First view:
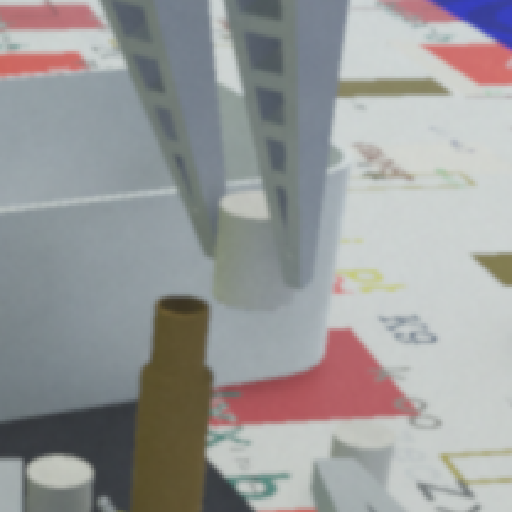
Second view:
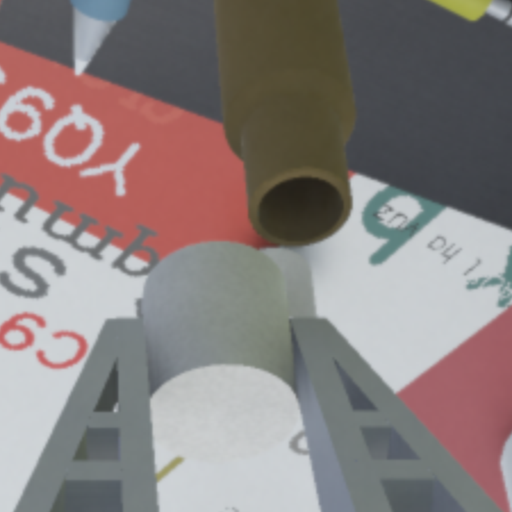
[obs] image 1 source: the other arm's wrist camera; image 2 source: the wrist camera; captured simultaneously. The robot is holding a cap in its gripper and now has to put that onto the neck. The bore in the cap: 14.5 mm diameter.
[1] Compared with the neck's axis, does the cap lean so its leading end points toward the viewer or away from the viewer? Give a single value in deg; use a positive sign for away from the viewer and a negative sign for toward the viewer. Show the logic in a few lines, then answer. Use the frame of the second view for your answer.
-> Leading end at (213,292)
20 mm back along its center line: (221,412)
If it were straight, that would be at (221,412)
The difference has a component of 0.0 px toward the viewer
At about 5.37 px/mm, that's 0.0 / 5.37 = 0.0 mm
Its tail end leans asin(0.0 / 20) = 0° that way
So: 0
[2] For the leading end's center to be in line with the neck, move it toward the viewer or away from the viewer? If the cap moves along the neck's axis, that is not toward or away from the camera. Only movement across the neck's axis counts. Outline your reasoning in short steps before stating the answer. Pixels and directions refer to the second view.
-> The second view: leading end at (213,292), neck at (300,209)
The first view: leading end at (252,296), neck at (182,305)
Let g be the gap along the axis, d the offset away from the second view's camera, and s the offset to the right in the second view
s ≈ -11.6 mm
In the second view it looks 8.5 mm out along the axis: 0.67 g + 0.74 d + 0.04 s = 8.5
In the first view it looks 2.8 mm out along the axis: 0.93 g + 0.32 d + 0.2 s = 2.8
Solving: g = 1.9 mm, d = 10.4 mm
So: Toward
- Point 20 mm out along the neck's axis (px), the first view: (189,216)
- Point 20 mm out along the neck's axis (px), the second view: (315,330)
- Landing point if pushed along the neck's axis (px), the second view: (213,281)
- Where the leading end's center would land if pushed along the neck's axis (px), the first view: (251,304)
